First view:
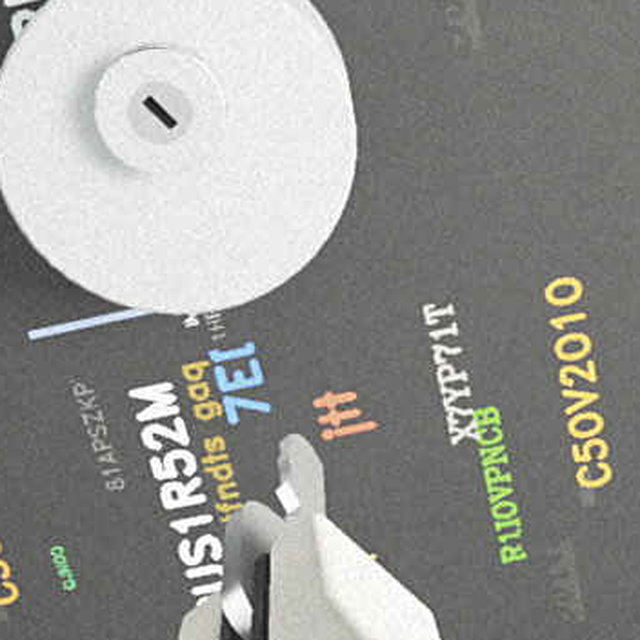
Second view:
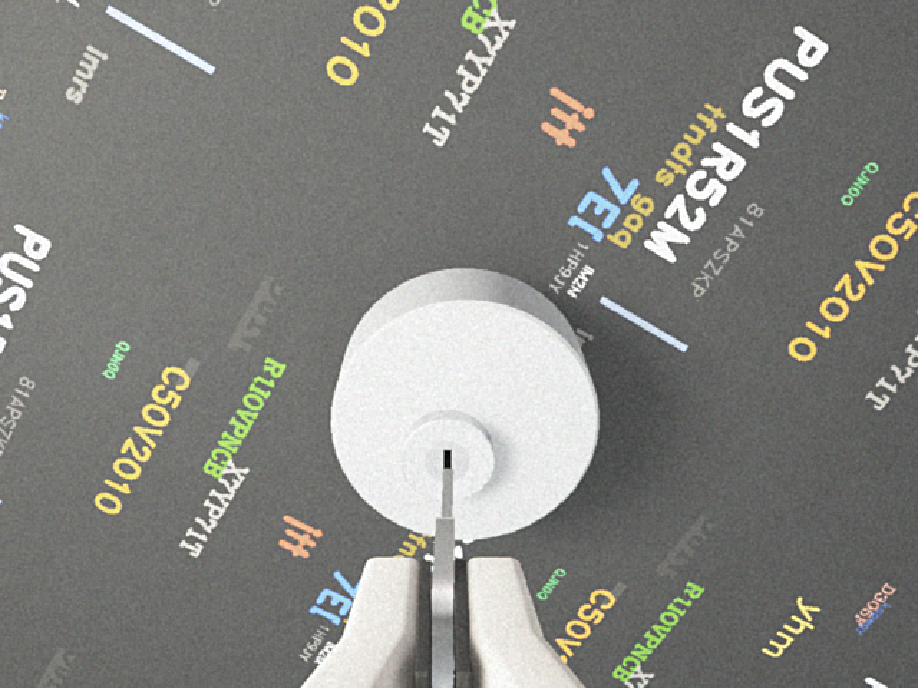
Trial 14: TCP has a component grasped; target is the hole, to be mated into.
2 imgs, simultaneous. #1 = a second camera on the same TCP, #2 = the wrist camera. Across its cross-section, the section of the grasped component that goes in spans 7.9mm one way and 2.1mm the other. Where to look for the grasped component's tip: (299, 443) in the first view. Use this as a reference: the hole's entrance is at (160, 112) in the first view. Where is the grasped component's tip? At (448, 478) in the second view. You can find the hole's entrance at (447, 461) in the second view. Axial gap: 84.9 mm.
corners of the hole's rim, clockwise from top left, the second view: (443, 449), (451, 449), (451, 474), (442, 474)

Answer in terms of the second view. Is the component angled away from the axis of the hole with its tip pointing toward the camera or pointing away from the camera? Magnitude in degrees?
0°
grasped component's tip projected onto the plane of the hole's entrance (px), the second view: (448, 326)

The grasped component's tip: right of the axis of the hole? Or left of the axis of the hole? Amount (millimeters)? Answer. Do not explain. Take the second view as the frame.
right, 0.3 mm
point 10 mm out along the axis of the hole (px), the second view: (447, 478)
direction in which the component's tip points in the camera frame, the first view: [-0.01, -0.34, 0.94]
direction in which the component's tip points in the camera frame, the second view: [0.02, -0.36, 0.93]
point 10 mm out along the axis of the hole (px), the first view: (154, 124)
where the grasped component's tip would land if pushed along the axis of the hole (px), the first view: (300, 251)
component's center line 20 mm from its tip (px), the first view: (300, 513)

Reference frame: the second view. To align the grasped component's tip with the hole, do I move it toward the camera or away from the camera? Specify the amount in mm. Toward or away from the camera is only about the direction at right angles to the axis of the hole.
away, 43.5 mm
